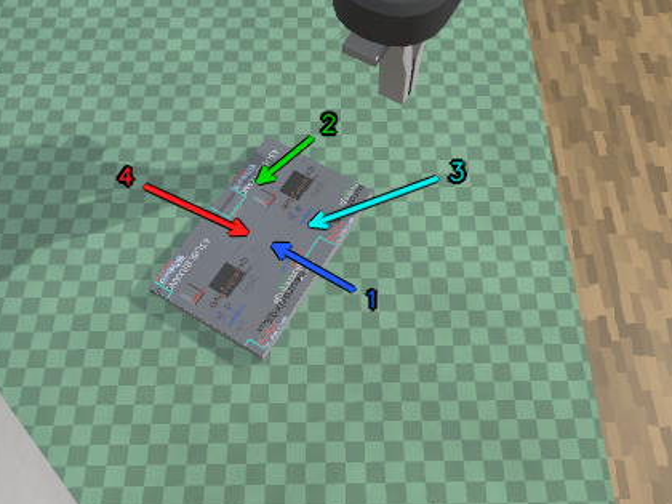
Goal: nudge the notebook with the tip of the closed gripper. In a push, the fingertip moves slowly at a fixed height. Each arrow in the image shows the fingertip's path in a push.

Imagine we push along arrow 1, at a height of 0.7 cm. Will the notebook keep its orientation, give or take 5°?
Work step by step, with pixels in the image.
The push goes from [352, 289] to [274, 245].
In the image, it goes mostly left.
The center of mass is at [265, 240].
The push's line passes through the center of mass.
Pushing left, through the center of mass, slides it with almost no turn.
Answer: Yes.
